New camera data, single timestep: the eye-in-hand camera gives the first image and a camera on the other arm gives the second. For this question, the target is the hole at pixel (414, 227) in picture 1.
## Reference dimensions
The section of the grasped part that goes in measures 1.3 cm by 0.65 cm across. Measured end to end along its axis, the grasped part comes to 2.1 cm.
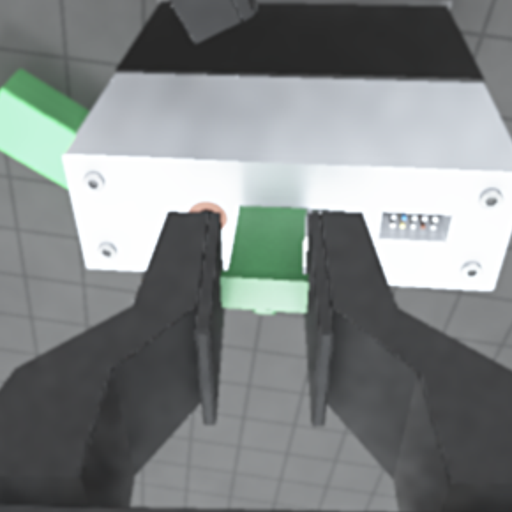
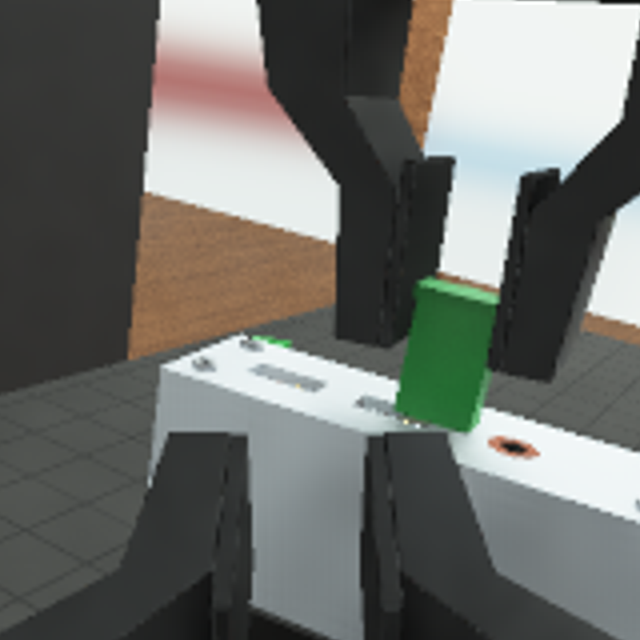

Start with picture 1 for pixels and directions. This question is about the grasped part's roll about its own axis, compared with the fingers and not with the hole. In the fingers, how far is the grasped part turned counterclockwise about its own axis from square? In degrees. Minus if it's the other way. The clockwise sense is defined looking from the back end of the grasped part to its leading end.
0
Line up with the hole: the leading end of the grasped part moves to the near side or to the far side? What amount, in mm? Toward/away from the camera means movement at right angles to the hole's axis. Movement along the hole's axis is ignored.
4.6 mm to the far side
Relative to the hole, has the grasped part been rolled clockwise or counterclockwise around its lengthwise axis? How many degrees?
0°
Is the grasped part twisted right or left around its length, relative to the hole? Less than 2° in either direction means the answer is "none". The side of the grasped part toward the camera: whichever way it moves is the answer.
none
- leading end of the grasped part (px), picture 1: (272, 219)
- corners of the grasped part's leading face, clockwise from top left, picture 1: (239, 204), (306, 207), (304, 233), (239, 230)
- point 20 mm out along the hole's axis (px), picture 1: (428, 299)
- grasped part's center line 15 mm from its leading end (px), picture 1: (266, 269)
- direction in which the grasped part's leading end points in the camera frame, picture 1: [0.10, -0.60, 0.80]
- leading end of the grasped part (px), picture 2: (435, 418)
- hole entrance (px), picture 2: (287, 377)
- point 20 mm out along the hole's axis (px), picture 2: (306, 266)
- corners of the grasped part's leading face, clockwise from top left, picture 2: (392, 412), (405, 402), (478, 424), (468, 435)
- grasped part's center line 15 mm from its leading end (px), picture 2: (456, 331)
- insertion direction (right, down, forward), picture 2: [-0.15, 0.91, 0.39]
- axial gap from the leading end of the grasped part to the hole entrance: 1.4 mm
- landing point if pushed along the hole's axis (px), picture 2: (433, 426)
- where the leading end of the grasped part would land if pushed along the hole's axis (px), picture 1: (272, 214)
